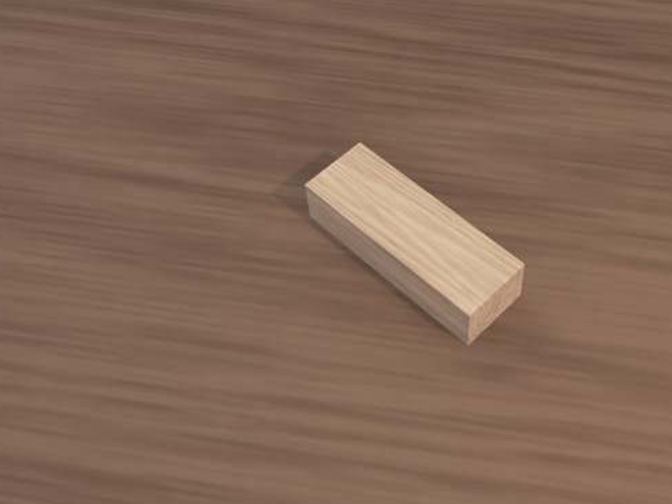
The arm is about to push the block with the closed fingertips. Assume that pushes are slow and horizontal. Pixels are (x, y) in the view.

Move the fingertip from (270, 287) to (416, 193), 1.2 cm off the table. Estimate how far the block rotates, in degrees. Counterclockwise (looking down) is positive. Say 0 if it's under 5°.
-43
